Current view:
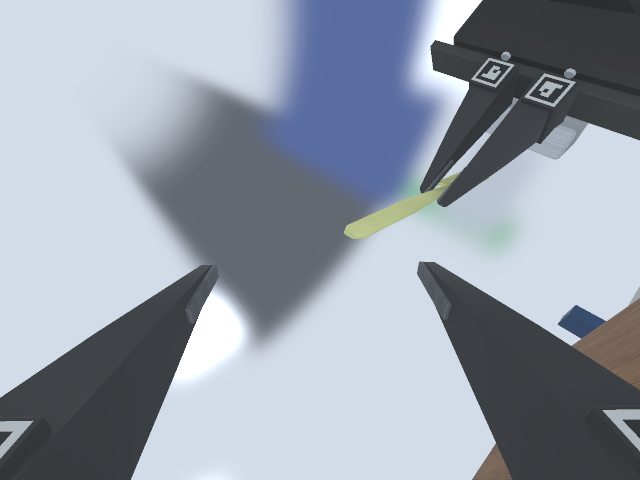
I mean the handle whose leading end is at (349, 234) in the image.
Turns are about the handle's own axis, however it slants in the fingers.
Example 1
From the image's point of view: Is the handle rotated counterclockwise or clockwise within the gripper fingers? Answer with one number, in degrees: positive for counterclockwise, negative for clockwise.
15.5

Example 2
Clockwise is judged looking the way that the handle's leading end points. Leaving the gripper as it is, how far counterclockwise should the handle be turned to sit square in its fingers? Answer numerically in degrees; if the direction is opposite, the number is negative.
15.5

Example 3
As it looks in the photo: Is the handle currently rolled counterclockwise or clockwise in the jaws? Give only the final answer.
counterclockwise

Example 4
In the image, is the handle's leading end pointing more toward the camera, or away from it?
toward

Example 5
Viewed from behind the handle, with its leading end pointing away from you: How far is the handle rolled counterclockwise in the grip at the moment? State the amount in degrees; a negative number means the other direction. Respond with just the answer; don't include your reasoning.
-15.5
